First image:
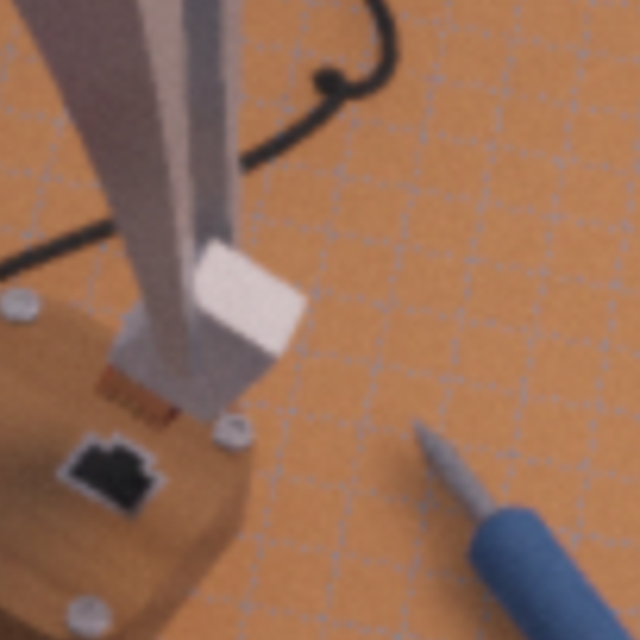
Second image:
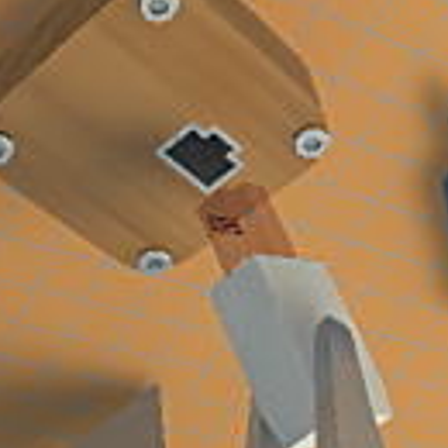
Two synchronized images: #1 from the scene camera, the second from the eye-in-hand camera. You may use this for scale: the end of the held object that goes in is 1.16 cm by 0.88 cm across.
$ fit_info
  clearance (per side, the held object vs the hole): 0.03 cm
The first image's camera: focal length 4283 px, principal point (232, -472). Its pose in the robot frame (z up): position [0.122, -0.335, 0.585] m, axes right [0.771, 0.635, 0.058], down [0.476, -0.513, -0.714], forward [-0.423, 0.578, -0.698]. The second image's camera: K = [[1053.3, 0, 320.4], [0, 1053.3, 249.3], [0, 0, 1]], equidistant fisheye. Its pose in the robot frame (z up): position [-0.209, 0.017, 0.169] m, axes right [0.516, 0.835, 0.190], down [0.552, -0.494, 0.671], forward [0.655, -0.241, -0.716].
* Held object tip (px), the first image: (134, 395)
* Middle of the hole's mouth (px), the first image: (111, 477)
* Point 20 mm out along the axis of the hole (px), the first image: (116, 403)
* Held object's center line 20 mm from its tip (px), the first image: (183, 352)
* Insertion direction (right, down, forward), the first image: [-0.06, 0.71, 0.70]
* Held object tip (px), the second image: (232, 202)
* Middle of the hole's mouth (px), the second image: (200, 158)
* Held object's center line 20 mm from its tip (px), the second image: (277, 301)
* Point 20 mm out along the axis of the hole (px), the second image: (212, 230)
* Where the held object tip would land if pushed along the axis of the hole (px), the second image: (220, 144)
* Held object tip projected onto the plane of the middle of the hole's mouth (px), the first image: (129, 456)
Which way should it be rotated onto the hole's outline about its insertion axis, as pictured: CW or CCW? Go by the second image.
CW
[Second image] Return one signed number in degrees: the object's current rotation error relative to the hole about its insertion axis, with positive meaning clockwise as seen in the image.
-11
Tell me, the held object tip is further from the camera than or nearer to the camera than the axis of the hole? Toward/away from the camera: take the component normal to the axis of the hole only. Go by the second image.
Nearer
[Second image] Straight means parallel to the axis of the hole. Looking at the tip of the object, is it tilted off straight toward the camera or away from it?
Toward
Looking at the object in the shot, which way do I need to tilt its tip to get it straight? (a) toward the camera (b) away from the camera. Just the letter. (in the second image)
b
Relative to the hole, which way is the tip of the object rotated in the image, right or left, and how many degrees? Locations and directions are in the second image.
Left, 12 degrees
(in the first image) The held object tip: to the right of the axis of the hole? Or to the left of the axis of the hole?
Right
